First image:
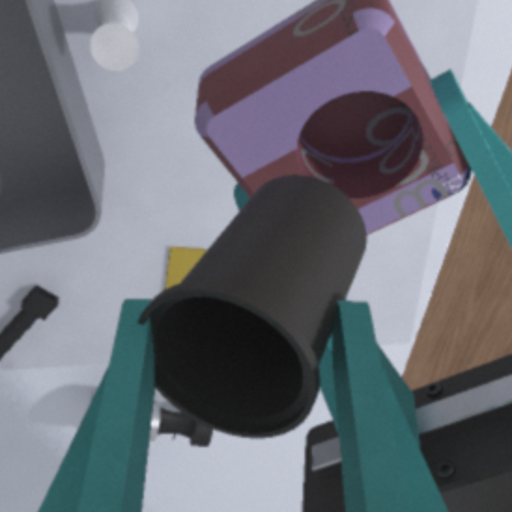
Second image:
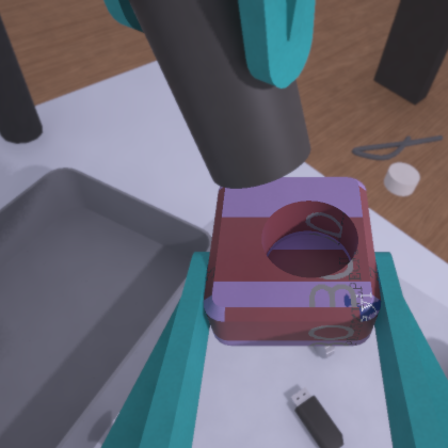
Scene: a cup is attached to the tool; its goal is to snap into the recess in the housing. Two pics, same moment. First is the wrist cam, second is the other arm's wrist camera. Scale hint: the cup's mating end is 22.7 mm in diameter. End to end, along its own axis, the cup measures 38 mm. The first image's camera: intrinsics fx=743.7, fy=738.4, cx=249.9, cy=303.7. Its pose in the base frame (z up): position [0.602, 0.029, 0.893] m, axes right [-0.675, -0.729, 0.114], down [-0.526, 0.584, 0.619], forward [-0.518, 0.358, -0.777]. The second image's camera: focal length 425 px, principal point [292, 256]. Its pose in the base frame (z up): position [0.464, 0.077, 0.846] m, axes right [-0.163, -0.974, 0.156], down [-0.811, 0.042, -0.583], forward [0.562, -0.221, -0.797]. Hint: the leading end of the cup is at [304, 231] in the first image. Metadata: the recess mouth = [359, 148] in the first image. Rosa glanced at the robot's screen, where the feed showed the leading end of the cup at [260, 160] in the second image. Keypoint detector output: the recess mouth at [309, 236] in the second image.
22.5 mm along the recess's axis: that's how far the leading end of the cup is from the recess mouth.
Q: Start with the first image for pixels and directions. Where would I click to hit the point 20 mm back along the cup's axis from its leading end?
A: [265, 296]
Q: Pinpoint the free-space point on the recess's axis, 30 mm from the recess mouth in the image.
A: [377, 245]
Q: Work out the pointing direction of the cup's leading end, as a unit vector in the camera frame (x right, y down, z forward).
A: [0.36, -0.59, 0.72]
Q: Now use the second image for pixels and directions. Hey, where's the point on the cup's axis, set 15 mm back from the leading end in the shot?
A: [237, 92]
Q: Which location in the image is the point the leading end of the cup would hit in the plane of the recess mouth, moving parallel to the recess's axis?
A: [265, 224]
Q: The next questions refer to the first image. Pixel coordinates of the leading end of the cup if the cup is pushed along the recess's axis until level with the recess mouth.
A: [299, 160]
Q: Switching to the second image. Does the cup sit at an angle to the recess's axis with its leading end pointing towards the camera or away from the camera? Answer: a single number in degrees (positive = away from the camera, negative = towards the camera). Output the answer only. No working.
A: -16
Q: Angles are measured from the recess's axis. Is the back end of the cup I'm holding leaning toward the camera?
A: No.
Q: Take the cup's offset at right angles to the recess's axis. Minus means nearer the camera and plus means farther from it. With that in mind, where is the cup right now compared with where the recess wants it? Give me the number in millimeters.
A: +4.1 mm
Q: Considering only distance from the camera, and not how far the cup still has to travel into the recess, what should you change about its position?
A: Move it closer to the camera
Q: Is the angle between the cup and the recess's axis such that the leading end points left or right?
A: Right
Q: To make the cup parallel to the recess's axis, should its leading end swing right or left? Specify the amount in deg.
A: 14° left
